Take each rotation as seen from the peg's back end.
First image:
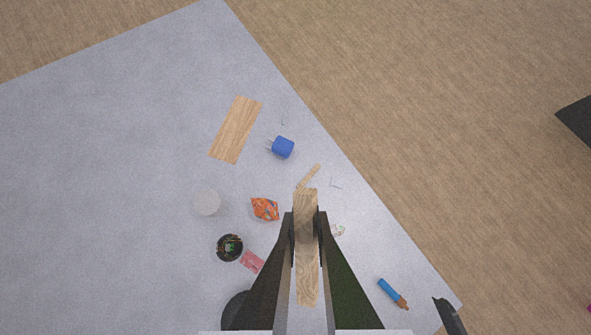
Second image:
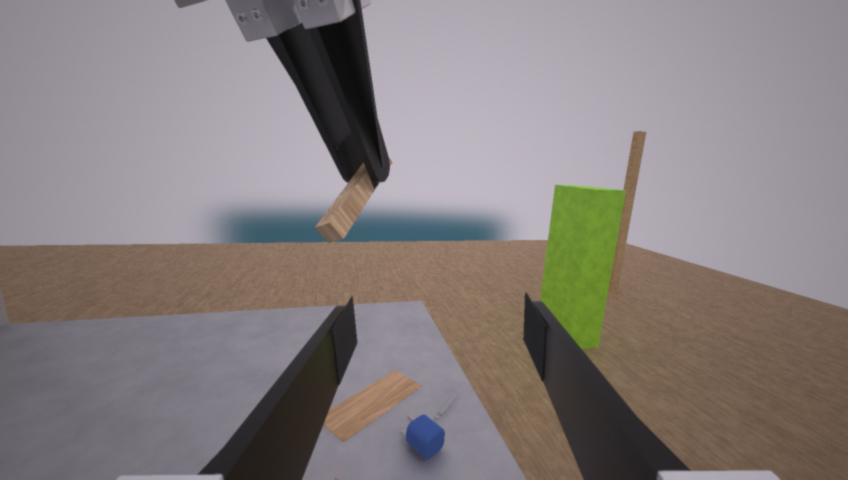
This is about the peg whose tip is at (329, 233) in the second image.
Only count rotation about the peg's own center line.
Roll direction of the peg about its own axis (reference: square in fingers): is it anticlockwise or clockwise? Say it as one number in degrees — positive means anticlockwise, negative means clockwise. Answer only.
-17
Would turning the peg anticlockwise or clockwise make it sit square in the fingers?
anticlockwise
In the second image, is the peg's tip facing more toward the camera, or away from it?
toward
